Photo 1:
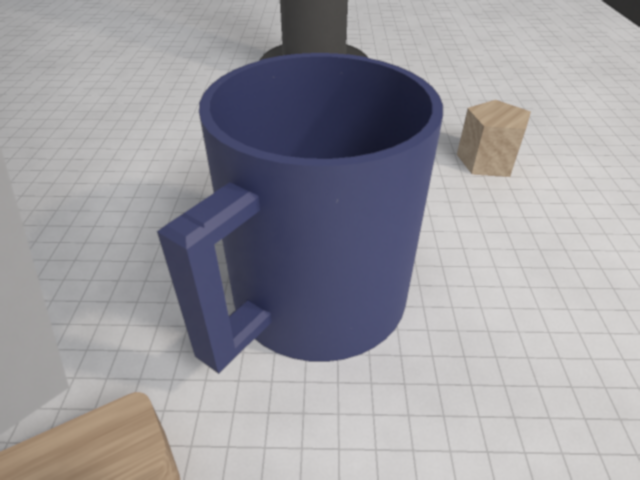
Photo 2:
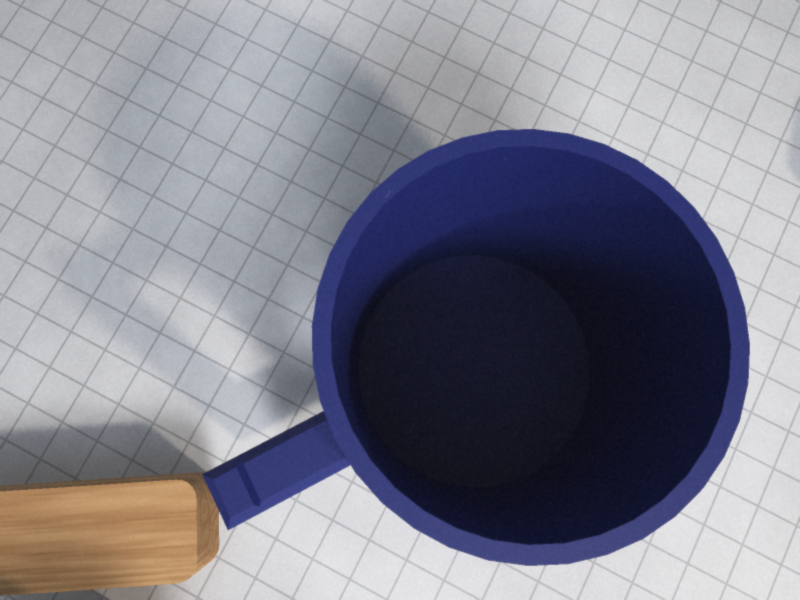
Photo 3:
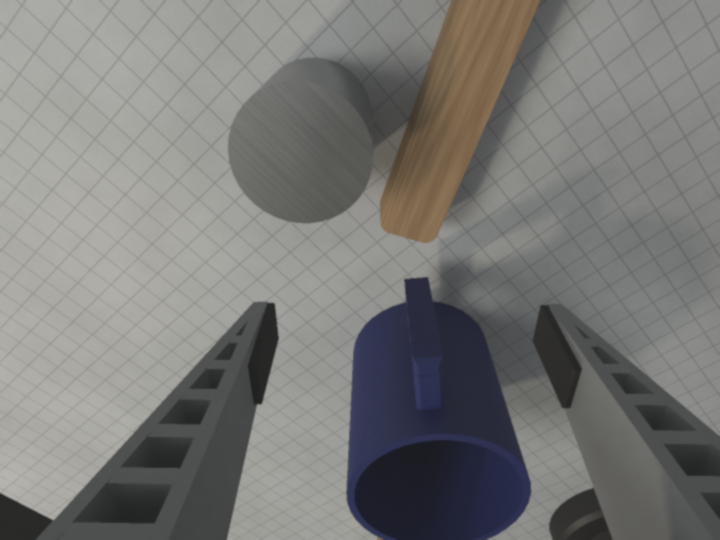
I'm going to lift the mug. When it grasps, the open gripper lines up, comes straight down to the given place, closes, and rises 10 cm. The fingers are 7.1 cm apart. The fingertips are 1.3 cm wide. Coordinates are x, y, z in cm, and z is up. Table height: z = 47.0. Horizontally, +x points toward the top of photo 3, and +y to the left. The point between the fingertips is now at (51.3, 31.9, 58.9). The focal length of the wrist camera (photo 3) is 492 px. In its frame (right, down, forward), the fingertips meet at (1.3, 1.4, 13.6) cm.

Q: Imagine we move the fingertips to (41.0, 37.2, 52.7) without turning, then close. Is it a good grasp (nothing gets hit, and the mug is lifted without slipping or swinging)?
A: No

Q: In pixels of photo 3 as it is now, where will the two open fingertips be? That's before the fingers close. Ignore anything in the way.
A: (208, 412) and (352, 414)

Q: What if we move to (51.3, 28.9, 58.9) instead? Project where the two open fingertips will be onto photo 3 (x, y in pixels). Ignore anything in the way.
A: (385, 321) and (645, 324)

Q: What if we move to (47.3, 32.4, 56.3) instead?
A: (285, 368) and (481, 371)

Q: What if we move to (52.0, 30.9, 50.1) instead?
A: (332, 182) and (501, 183)

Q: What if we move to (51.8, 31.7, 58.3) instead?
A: (286, 294) and (539, 296)

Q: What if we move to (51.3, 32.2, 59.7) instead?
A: (258, 339) and (531, 342)

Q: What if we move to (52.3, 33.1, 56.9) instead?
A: (245, 254) and (481, 256)

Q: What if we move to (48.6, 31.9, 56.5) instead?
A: (295, 342) and (501, 344)

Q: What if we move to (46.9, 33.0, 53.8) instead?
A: (280, 333) and (453, 335)
